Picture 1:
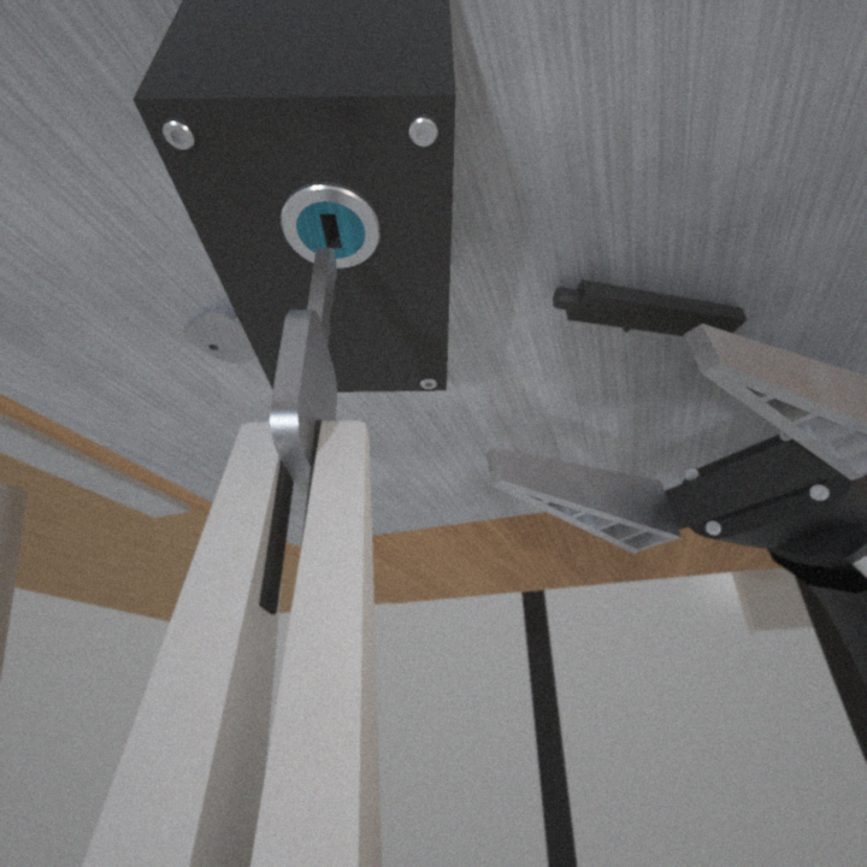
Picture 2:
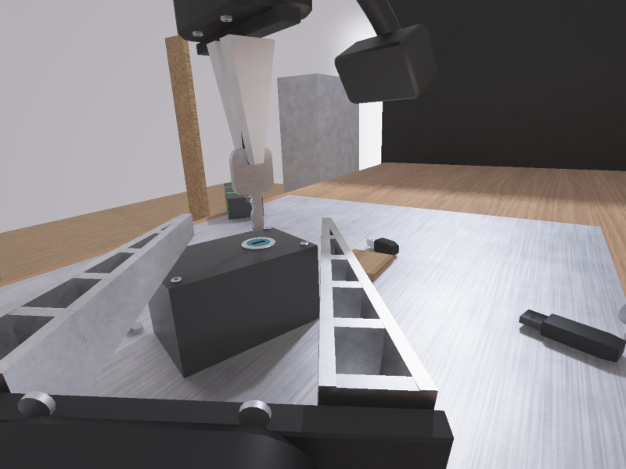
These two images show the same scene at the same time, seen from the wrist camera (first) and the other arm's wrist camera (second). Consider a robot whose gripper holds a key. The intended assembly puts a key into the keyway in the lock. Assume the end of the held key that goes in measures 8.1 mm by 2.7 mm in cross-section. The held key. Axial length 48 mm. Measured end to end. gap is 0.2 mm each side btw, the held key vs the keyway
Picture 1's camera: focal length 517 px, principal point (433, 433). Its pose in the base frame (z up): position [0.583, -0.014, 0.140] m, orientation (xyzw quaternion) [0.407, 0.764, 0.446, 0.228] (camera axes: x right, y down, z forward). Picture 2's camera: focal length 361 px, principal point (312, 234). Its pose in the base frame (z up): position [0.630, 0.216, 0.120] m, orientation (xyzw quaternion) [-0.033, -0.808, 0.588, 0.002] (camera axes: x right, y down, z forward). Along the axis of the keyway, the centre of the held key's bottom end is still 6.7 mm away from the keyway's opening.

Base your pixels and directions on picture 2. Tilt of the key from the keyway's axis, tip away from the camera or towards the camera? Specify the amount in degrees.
0°
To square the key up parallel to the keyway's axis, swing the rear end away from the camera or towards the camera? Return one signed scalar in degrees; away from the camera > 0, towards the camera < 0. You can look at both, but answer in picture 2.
0
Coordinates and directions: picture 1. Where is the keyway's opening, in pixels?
(331, 231)
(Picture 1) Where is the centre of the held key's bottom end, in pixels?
(328, 254)
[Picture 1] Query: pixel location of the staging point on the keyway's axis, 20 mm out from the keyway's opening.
(322, 303)
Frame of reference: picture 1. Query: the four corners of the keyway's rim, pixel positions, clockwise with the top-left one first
(319, 213), (335, 213), (342, 248), (327, 248)
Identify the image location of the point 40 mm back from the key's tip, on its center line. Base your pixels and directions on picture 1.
(307, 425)
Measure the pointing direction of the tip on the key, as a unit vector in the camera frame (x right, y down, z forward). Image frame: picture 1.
[-0.01, -0.87, 0.50]
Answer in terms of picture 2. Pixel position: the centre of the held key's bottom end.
(257, 231)
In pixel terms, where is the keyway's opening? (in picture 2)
(258, 242)
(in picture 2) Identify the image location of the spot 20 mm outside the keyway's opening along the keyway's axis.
(255, 210)
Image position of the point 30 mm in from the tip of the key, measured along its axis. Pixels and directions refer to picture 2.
(253, 181)
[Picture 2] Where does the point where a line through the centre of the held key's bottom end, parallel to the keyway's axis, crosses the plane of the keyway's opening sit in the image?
(258, 242)
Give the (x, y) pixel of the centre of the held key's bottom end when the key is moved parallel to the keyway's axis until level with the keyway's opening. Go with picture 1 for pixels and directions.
(331, 231)
